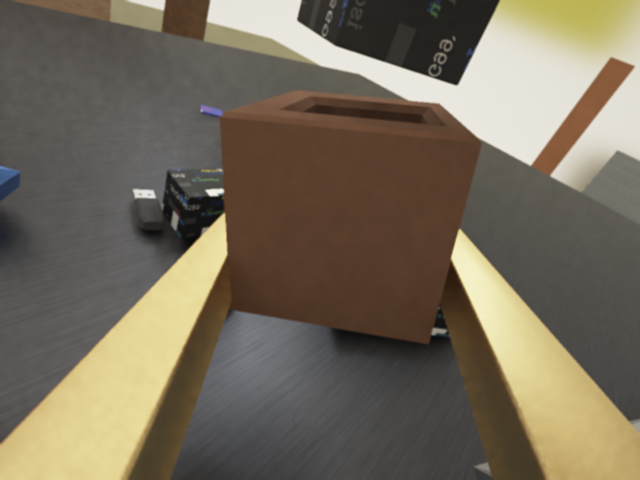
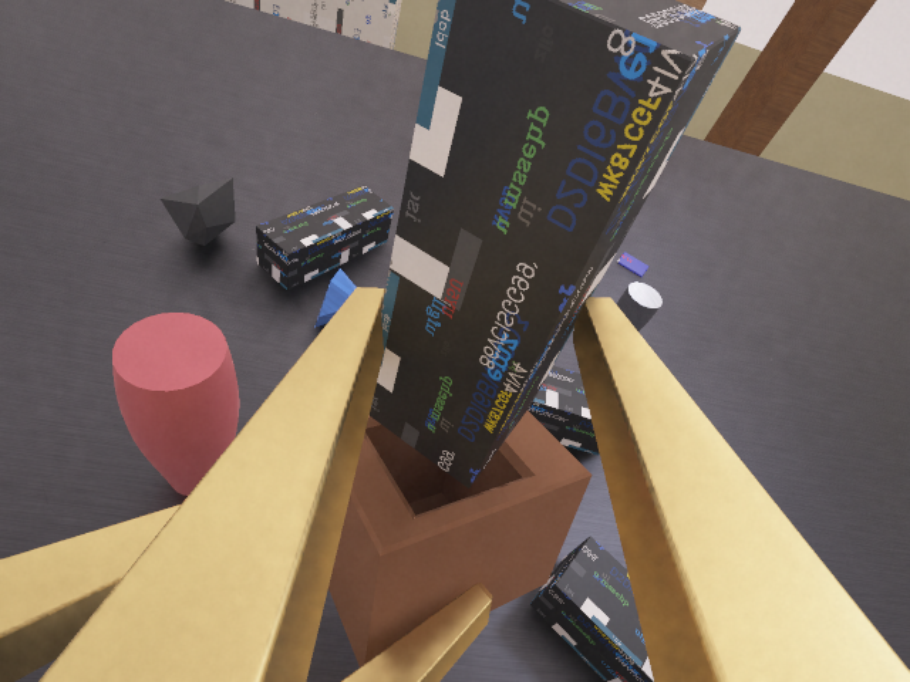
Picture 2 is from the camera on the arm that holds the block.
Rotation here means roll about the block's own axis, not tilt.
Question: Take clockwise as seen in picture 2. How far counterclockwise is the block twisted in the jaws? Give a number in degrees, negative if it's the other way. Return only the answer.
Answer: -31.2
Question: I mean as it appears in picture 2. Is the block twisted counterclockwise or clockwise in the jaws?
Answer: Clockwise
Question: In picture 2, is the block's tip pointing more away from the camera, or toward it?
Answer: Away
